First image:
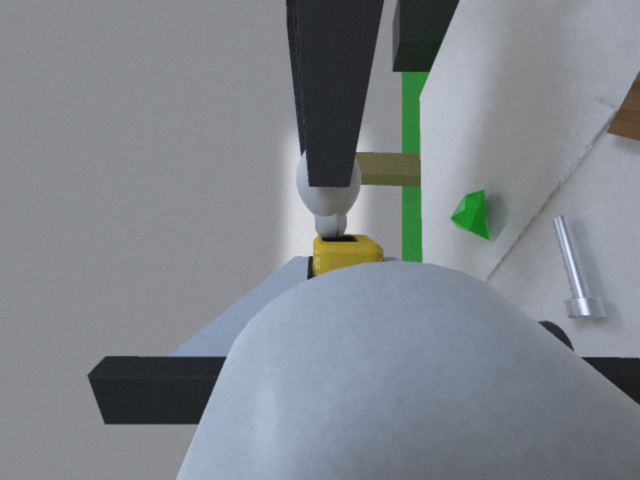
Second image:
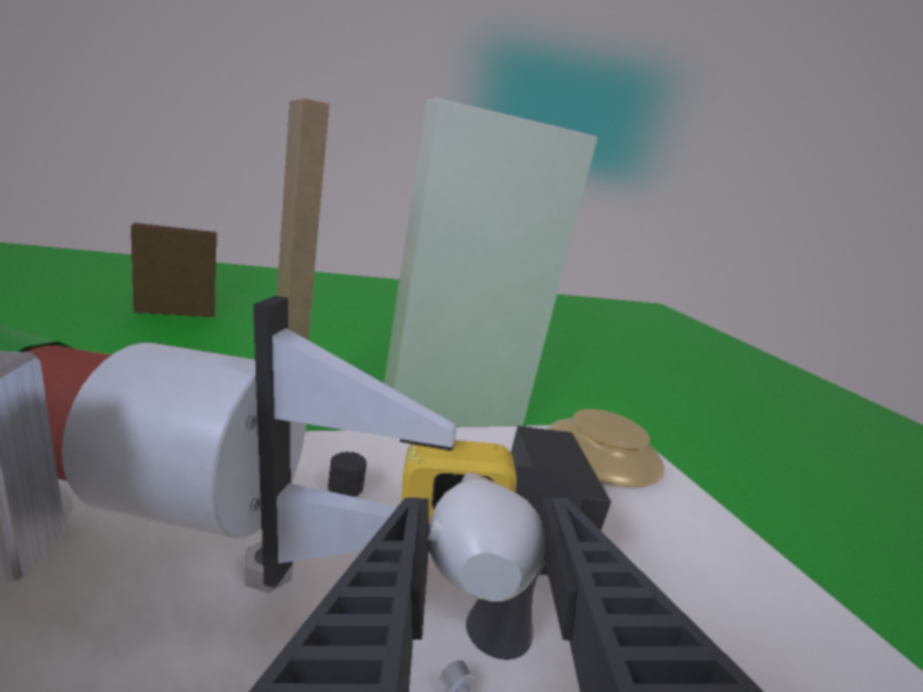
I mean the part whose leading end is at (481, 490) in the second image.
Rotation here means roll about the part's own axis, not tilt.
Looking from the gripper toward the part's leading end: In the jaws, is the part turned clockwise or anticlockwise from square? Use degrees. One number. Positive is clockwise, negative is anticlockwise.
24.9

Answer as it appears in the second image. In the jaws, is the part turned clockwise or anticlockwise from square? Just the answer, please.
Clockwise
